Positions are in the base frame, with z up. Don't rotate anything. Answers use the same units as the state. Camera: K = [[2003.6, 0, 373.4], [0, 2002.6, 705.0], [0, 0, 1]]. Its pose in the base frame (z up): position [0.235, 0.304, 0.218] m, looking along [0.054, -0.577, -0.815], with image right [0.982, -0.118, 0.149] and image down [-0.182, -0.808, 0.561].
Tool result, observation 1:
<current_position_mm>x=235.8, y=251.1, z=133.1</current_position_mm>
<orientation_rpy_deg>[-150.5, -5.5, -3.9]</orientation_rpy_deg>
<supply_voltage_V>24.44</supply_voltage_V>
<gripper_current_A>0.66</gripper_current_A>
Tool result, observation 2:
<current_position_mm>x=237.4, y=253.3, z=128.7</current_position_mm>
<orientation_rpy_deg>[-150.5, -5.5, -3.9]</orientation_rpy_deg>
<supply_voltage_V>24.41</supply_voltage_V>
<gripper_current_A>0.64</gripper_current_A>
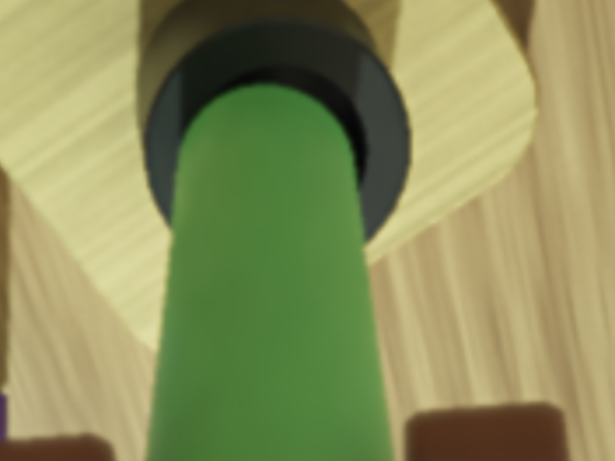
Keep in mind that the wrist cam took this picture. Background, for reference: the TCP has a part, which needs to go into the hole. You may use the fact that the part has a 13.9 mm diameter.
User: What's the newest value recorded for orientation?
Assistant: [-150.5, -5.5, -3.9]
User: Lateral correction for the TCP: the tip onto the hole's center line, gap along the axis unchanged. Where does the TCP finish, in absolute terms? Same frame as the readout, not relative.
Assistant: x=238.8, y=253.9, z=128.7
